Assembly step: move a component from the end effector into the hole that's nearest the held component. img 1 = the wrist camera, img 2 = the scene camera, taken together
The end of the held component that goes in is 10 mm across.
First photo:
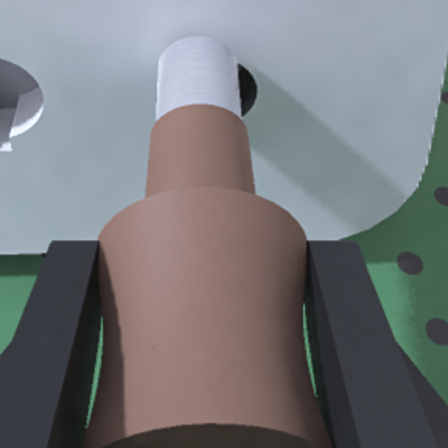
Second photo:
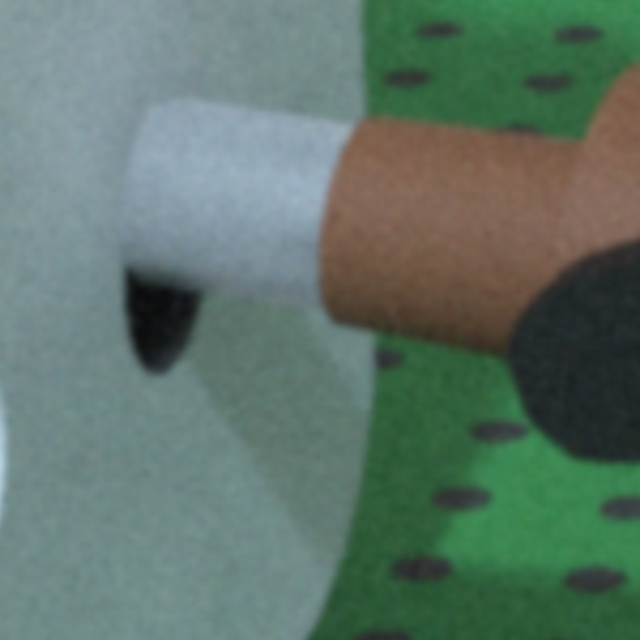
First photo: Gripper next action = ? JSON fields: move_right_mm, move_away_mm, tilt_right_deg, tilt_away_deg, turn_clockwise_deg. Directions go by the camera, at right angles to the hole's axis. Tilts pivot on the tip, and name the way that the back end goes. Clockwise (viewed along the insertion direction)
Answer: {"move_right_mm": 1.6, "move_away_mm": 5.4, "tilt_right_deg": 1, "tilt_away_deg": -4, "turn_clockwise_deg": 0}
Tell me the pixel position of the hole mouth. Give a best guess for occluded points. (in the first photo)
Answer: (211, 93)
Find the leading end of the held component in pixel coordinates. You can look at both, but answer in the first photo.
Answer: (197, 64)
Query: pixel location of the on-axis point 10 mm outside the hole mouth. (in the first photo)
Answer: (215, 152)
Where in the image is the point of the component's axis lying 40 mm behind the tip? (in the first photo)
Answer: (205, 418)
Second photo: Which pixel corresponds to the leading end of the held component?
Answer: (154, 188)
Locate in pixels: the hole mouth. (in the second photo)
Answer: (166, 267)
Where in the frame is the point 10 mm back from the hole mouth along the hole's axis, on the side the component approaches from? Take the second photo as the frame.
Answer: (339, 283)
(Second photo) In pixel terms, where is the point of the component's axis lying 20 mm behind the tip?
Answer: (508, 246)
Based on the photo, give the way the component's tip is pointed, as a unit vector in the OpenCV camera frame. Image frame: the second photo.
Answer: [-0.90, -0.18, 0.41]
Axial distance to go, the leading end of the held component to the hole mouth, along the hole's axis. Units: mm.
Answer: 0.4 mm
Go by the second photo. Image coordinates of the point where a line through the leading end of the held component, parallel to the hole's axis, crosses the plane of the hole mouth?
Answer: (147, 188)
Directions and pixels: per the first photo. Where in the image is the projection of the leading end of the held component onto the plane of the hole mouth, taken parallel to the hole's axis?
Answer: (197, 61)
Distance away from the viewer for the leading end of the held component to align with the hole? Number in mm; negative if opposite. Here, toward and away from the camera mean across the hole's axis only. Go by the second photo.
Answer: 3.8
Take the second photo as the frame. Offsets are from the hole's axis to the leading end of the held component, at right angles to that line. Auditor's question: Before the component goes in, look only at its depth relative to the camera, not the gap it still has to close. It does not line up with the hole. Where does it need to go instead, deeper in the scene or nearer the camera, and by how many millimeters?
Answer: Deeper in the scene, 3.8 mm
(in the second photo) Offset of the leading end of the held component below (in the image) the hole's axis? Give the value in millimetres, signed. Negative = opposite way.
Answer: -4.2
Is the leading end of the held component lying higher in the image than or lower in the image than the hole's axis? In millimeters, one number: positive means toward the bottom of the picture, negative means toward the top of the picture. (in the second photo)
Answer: -4.2
